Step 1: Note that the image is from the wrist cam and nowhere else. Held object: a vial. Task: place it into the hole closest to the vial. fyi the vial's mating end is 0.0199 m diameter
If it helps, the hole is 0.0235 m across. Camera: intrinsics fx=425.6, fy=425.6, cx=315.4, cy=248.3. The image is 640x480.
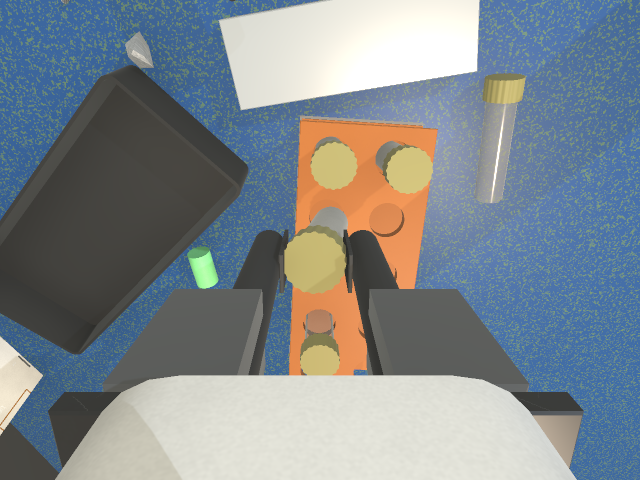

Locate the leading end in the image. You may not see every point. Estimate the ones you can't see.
(330, 223)
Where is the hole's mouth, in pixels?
(326, 216)
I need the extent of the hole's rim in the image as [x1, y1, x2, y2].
[309, 199, 344, 233]
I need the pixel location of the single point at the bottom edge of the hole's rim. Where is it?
(326, 233)
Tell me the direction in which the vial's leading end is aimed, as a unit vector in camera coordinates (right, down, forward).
[0.11, -0.23, 0.97]
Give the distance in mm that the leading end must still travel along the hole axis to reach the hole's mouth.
Unclear from nearly end-on: about 28 to 57 mm. A look from the side would settle it.
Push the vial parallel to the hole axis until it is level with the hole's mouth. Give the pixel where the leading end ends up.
(329, 209)
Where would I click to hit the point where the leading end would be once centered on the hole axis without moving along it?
(328, 231)
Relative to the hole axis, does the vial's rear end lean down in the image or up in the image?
Up
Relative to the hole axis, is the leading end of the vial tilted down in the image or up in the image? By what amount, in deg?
Down, 5°
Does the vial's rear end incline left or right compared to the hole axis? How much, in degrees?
Left, 6°
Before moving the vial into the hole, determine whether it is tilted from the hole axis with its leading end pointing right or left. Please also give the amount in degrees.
Right, 6°
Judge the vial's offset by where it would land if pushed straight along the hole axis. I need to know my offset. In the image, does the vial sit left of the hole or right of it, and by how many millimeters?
Right of it, 1.5 mm
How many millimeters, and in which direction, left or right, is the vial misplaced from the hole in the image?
1.5 mm, right
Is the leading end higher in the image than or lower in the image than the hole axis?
Higher
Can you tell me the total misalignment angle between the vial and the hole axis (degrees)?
8°
